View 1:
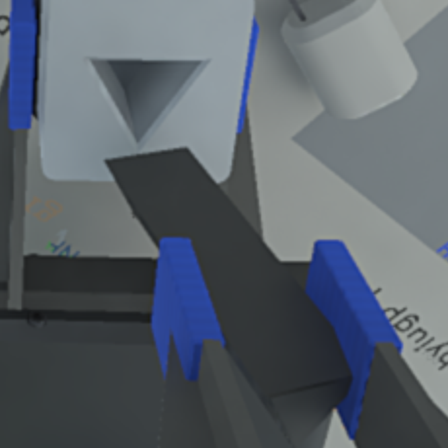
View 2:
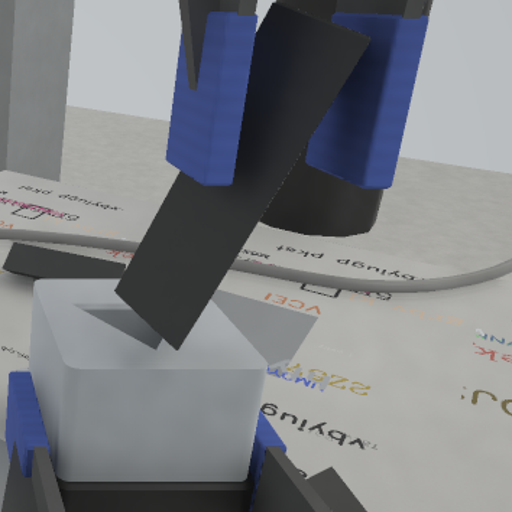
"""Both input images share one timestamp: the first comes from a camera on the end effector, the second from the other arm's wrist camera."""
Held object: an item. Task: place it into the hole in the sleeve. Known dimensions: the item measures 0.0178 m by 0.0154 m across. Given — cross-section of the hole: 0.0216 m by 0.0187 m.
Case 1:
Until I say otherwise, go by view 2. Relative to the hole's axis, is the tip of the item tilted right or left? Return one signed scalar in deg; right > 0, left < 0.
-20
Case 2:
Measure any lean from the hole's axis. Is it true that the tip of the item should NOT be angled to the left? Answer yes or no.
yes
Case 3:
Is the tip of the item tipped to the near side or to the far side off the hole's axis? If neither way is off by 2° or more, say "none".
none
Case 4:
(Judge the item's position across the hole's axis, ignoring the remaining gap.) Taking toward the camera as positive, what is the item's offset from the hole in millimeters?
13.7 mm
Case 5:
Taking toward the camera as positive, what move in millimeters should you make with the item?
-13.7 mm
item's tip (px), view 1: (140, 172)
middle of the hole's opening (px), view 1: (143, 90)
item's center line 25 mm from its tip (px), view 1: (203, 260)
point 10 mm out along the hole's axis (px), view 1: (150, 116)
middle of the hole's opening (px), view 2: (137, 318)
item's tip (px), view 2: (162, 320)
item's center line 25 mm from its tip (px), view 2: (230, 206)
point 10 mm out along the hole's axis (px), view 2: (142, 274)
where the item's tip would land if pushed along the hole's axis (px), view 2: (158, 352)
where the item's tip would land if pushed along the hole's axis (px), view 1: (136, 154)
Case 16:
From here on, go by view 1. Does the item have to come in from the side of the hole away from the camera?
Yes
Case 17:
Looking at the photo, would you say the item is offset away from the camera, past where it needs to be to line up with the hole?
Yes
